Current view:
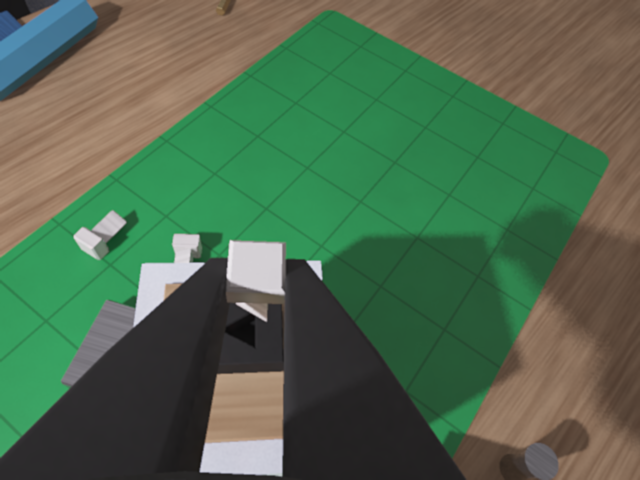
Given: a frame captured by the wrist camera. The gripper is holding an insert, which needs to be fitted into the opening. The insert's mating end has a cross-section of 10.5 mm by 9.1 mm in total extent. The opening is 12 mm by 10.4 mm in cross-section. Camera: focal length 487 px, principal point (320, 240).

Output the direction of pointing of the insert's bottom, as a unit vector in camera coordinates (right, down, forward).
[-0.11, 0.49, 0.87]

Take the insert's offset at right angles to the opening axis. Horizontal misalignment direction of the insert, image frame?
right

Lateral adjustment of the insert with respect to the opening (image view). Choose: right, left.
Left

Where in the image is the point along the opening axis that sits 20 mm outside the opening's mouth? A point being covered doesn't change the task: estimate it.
(240, 302)

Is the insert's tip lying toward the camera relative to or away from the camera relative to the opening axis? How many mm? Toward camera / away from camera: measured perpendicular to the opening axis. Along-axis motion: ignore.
3.1 mm away

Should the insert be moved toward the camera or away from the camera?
toward the camera

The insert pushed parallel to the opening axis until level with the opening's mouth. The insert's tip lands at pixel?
(257, 317)

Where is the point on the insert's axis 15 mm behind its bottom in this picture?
(256, 284)

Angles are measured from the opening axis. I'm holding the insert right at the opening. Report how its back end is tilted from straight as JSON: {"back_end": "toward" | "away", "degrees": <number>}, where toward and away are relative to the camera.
{"back_end": "toward", "degrees": 2.0}

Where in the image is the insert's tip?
(256, 305)

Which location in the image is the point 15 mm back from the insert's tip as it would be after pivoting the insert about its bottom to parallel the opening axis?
(255, 282)

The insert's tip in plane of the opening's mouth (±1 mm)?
No

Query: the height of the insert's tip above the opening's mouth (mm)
9.7

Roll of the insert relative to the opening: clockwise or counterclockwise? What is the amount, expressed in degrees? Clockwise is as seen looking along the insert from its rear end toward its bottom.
2.6° clockwise

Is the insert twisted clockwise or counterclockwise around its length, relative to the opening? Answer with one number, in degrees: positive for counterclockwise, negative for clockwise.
-2.6

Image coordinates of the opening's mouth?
(243, 328)

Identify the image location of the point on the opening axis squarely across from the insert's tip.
(242, 316)

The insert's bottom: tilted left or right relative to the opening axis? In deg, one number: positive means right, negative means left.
-1.1

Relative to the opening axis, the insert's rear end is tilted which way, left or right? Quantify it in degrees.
1.1° right

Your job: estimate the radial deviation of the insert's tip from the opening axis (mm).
5.4
